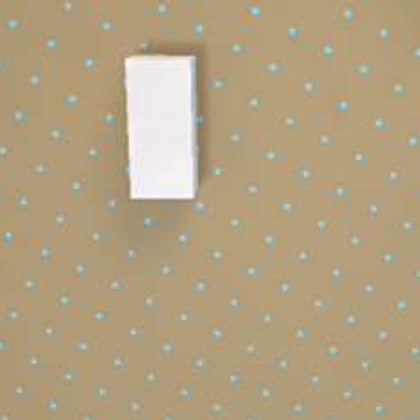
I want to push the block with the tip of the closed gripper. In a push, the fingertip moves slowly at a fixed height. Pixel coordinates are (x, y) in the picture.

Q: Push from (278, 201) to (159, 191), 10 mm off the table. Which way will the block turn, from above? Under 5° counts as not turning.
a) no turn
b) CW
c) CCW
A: b
